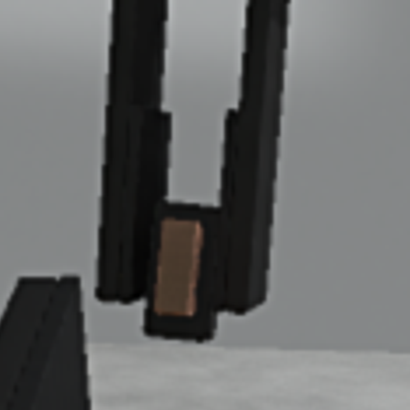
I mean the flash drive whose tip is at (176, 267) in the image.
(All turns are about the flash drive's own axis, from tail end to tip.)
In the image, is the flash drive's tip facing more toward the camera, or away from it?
Toward
